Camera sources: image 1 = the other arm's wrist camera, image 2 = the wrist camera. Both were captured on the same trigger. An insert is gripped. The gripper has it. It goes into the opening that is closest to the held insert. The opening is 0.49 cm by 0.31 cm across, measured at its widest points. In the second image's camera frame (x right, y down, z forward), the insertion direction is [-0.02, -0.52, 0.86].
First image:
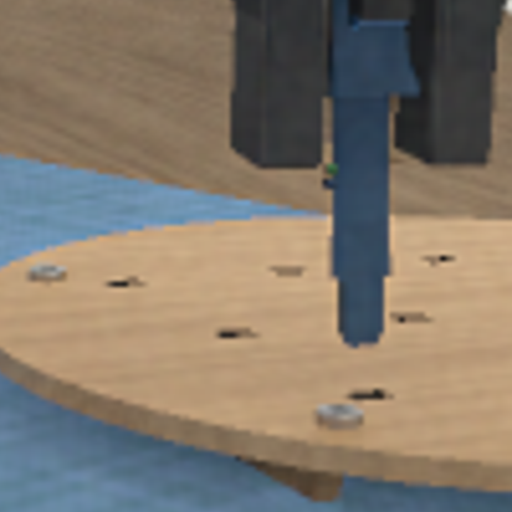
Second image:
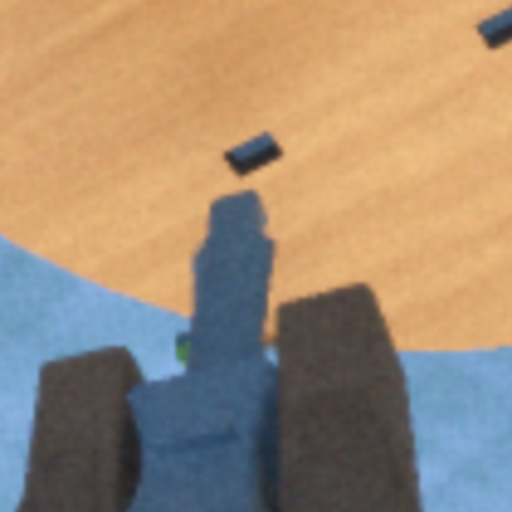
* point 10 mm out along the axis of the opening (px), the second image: (254, 223)
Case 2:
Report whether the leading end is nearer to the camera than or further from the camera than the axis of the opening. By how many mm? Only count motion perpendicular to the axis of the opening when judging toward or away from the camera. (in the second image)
further, 0.8 mm
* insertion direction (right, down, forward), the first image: [-0.05, 0.99, 0.14]
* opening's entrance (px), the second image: (253, 154)
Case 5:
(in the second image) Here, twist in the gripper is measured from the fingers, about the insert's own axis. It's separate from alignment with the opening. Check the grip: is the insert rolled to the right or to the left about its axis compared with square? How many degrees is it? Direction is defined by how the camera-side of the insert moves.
Can't tell exactly from this view: probably between 18° left and 11° right. A closer look or another angle would help.
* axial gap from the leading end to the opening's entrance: 5.7 mm
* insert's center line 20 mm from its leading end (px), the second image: (225, 354)
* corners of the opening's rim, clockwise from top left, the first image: (342, 393), (380, 389), (395, 396), (357, 401)
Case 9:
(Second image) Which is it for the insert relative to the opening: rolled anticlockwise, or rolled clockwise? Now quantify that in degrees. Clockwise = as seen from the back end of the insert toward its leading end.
Can't tell exactly from this view: probably between 20° clockwise and 8° anticlockwise. A closer look or another angle would help.
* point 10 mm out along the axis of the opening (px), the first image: (373, 304)
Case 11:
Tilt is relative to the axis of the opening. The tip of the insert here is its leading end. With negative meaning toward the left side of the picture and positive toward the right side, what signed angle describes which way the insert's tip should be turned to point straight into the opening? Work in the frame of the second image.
-3°
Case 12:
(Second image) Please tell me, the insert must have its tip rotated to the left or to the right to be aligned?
To the left.
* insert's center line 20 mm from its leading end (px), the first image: (360, 159)
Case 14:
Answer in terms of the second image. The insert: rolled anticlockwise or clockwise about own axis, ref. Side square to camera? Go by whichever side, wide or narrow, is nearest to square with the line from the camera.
anticlockwise
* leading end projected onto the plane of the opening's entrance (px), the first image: (357, 396)
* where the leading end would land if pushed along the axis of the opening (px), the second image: (239, 162)
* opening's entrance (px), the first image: (368, 395)
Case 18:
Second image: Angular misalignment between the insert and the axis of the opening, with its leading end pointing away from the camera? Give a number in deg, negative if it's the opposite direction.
1
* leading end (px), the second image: (239, 200)
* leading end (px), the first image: (360, 344)
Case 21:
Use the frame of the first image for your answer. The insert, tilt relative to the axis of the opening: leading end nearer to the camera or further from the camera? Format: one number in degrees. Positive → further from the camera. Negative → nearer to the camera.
-1
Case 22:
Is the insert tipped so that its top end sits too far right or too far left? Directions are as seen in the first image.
left
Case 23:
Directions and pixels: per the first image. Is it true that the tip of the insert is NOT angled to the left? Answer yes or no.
yes
